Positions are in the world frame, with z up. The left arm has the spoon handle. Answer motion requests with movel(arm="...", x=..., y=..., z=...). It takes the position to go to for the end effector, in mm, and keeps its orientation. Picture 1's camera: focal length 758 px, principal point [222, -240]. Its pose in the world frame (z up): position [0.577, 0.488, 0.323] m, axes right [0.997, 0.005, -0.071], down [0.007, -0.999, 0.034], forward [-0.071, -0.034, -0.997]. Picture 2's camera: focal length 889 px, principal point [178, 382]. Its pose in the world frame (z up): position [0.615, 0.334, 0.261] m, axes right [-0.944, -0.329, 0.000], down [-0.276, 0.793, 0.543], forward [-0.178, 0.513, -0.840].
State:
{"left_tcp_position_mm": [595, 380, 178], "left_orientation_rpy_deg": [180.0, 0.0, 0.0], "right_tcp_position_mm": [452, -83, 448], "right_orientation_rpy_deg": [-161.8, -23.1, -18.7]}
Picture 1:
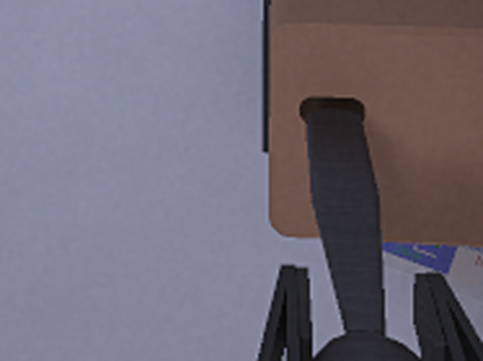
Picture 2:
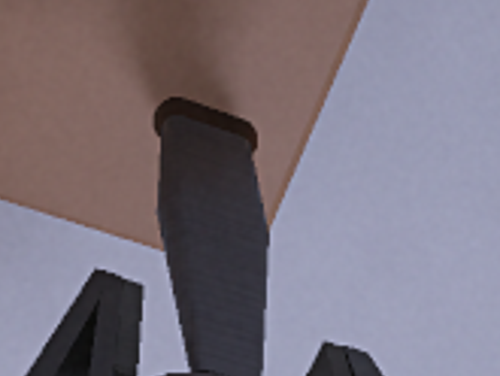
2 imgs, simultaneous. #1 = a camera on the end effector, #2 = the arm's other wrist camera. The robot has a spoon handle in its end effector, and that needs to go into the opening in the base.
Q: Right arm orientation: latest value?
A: [-161.8, -23.1, -18.7]

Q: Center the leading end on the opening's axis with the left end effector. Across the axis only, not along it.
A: movel(arm="left", x=595, y=380, z=178)
